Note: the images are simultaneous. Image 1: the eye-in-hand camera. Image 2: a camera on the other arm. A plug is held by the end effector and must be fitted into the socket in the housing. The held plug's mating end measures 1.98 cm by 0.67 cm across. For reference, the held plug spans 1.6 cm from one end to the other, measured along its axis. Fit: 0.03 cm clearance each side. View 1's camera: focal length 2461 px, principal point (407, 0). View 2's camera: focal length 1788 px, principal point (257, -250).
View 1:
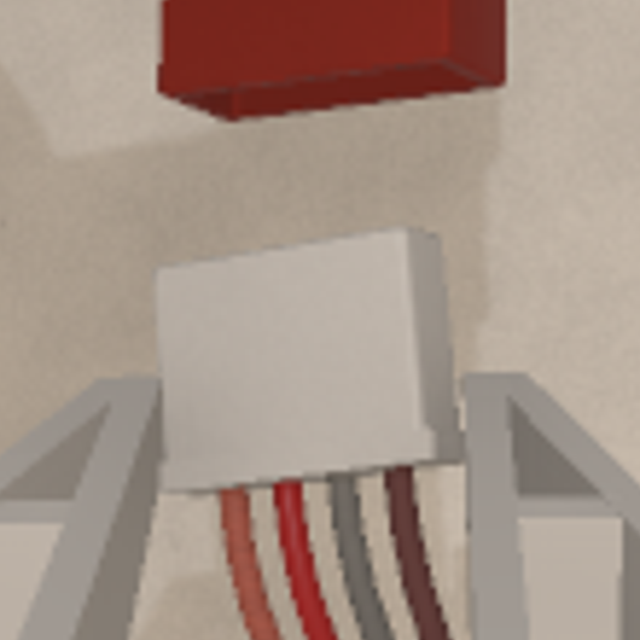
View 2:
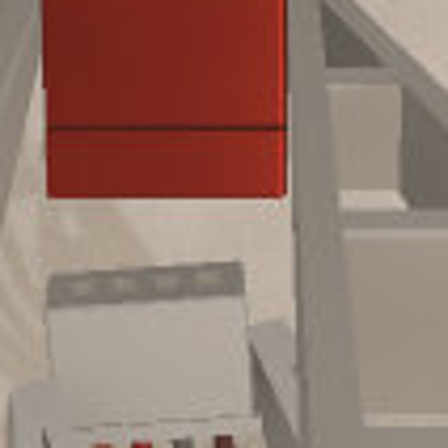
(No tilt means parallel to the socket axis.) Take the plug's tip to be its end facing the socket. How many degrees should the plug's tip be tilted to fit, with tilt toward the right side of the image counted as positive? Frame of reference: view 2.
4°
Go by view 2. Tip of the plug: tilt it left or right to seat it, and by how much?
Right by 4°
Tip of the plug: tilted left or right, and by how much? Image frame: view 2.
Left by 4°
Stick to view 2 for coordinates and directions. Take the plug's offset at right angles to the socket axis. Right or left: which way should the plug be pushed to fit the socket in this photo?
It should be pushed to the right.
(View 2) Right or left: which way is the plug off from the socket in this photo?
It's off to the left.
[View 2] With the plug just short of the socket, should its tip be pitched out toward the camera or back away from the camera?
Back away from the camera
